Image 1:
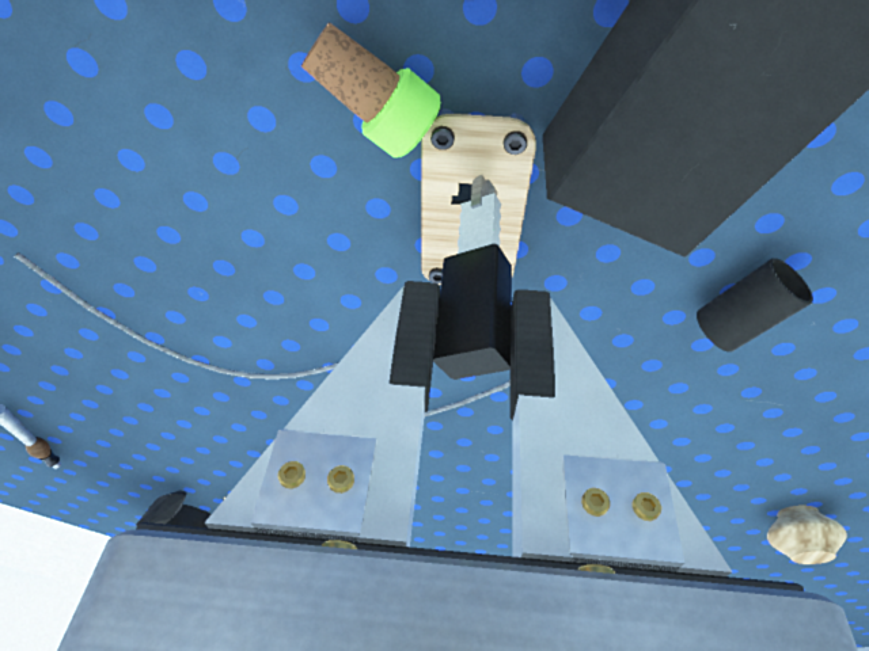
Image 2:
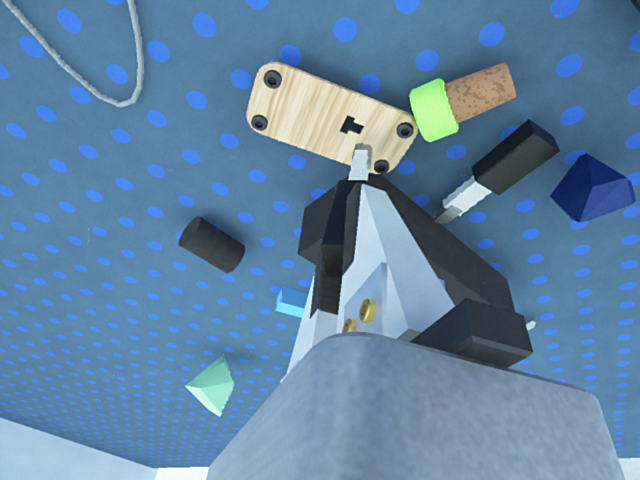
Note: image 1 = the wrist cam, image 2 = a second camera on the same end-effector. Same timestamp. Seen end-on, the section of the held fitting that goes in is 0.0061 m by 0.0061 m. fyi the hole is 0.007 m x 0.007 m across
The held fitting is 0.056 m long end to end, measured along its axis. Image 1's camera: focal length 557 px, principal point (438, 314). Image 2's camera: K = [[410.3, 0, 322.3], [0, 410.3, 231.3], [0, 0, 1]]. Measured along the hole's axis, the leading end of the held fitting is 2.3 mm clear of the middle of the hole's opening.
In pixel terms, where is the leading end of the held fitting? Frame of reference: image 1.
(482, 179)
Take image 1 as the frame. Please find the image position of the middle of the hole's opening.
(465, 194)
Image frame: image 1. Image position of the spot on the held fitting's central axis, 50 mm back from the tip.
(473, 338)
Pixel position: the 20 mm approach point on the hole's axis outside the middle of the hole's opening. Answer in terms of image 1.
(461, 242)
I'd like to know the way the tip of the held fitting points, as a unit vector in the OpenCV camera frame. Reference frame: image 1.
[0.08, -0.82, 0.56]
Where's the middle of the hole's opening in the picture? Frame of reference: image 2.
(352, 126)
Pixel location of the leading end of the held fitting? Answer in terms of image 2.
(365, 146)
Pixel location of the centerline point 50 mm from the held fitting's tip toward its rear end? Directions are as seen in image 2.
(344, 245)
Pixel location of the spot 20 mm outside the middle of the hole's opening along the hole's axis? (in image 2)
(350, 162)
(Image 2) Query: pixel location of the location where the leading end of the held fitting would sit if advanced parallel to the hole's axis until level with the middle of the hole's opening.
(365, 142)
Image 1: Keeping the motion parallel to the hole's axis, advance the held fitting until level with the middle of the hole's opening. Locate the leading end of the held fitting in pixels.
(482, 174)
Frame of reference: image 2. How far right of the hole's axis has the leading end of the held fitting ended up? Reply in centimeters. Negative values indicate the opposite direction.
0.5
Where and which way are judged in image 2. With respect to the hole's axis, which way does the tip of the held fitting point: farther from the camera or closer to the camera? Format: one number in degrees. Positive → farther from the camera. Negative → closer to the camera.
2.6
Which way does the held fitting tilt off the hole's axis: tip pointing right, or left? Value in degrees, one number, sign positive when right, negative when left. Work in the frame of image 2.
6.2
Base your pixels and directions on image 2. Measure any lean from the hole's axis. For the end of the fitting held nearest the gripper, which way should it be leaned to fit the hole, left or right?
right
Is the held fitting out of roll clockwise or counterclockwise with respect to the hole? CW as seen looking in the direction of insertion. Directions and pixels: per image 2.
counterclockwise
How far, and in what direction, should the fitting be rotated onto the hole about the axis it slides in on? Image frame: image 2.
29.5 degrees clockwise
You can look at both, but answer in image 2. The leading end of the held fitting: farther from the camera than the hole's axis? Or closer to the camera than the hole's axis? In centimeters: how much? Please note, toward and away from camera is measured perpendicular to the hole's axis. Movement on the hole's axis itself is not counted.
farther, 0.7 cm
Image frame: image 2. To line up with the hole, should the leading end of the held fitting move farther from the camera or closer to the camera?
closer
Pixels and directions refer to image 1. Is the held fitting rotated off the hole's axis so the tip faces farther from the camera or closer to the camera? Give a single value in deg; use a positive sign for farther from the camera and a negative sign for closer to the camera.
-6.7
